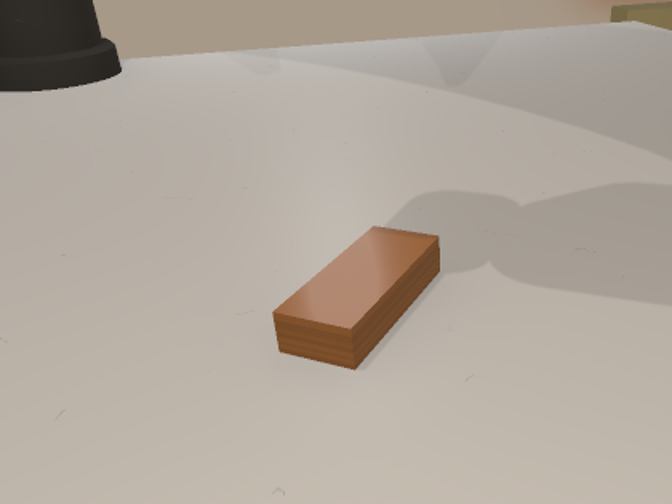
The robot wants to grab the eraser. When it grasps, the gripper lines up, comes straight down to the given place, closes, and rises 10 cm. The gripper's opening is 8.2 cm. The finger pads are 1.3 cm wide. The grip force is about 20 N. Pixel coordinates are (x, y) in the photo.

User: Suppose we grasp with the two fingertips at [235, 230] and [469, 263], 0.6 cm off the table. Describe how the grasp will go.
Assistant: It's held firmly, and lifts cleanly.
